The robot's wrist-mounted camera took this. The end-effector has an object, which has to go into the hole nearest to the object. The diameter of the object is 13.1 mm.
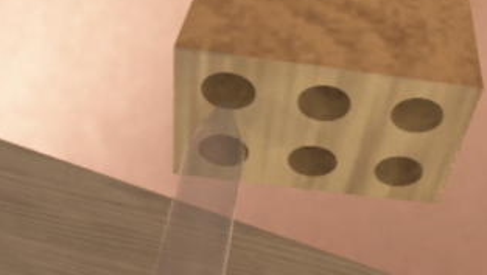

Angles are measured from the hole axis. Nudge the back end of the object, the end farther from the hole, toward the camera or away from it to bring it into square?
Toward the camera
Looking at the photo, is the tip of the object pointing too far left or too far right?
It's pointing too far left.
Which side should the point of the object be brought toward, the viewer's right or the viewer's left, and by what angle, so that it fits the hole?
The viewer's right, 3°
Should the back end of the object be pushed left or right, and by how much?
Left, 3°
